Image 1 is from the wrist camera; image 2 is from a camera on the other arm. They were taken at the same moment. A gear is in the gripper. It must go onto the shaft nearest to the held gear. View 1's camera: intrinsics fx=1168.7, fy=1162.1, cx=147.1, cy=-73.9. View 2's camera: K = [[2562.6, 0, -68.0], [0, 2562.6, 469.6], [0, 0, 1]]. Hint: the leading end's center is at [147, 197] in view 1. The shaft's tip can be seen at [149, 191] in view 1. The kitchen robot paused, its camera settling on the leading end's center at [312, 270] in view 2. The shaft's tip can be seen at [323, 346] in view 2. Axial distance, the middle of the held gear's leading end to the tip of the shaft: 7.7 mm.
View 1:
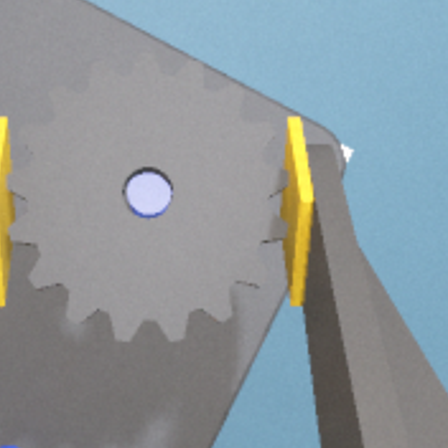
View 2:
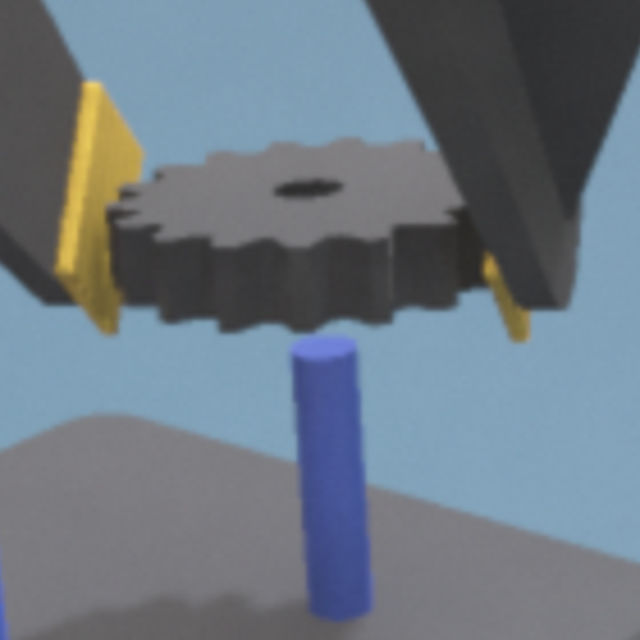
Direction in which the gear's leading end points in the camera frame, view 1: [0.00, 0.31, 0.95]
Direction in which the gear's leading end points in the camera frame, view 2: [0.11, 0.93, 0.35]
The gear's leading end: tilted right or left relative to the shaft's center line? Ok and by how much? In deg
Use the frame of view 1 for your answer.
0°
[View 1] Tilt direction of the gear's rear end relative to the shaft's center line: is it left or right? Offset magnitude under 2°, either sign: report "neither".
neither
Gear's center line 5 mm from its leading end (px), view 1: [147, 194]
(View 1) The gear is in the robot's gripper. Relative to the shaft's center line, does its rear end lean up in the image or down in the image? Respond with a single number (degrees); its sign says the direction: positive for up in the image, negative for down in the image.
+2
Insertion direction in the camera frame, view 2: [0.12, 0.92, 0.38]
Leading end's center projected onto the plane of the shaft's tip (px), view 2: [318, 351]
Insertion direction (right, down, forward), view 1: [0.00, 0.28, 0.96]
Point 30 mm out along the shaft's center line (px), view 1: [149, 176]
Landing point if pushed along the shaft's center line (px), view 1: [147, 200]
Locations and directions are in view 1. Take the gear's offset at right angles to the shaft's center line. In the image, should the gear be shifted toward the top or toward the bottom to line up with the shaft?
Toward the top
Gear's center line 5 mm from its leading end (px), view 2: [309, 215]
